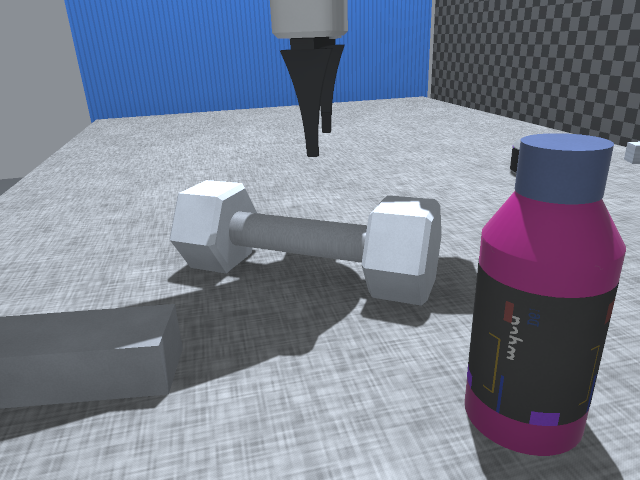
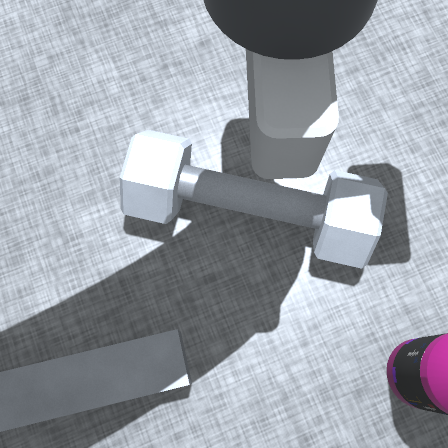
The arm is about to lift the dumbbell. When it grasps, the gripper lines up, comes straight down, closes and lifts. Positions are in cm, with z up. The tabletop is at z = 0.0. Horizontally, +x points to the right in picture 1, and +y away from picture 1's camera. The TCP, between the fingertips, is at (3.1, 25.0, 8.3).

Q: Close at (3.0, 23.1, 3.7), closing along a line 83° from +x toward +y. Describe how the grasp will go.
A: It slips out of the fingers as they lift.
